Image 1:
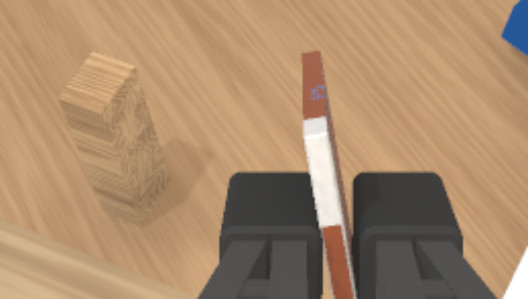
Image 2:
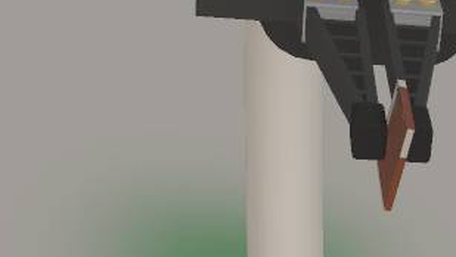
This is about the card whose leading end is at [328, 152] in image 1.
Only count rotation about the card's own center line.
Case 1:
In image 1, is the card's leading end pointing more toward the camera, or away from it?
away
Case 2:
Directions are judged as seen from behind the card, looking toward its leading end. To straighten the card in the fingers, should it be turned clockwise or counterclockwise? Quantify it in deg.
10° clockwise
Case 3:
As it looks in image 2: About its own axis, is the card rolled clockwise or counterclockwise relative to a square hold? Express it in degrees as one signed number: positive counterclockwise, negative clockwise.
-10
